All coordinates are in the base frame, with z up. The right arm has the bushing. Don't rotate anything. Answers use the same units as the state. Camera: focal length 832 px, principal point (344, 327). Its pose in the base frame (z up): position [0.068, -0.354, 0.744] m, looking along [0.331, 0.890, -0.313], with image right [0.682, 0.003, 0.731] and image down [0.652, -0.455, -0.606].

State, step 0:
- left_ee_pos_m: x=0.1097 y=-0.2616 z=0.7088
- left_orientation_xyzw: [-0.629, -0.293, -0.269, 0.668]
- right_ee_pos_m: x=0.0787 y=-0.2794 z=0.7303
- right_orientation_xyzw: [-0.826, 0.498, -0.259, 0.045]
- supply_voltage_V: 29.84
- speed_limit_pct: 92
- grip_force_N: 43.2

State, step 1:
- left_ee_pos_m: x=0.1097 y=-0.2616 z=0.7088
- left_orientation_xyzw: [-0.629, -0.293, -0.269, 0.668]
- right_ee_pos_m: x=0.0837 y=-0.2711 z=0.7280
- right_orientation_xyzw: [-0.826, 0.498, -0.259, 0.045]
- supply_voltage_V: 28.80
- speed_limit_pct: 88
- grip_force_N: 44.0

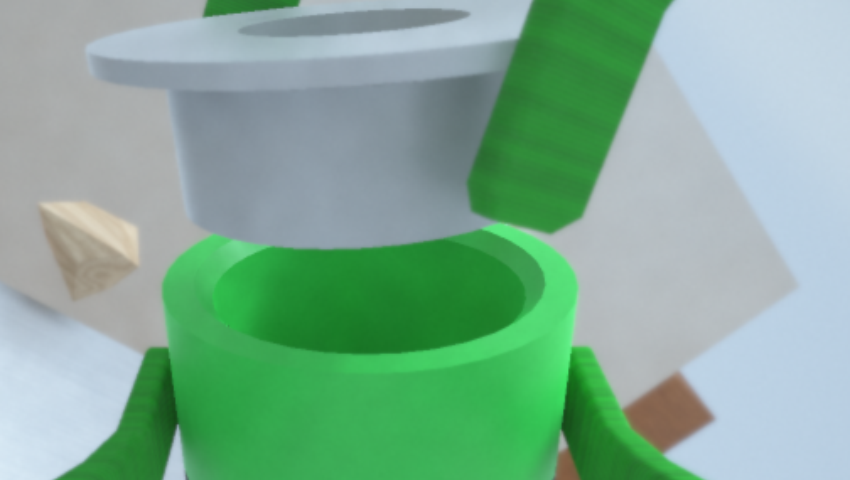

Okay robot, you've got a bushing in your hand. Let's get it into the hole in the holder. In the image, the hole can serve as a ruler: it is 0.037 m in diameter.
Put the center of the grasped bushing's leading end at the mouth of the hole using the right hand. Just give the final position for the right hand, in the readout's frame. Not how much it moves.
x=0.0936 y=-0.2634 z=0.7199

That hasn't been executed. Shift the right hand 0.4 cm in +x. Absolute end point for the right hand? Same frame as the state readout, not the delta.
x=0.0877 y=-0.2711 z=0.7280

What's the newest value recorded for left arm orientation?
[-0.629, -0.293, -0.269, 0.668]
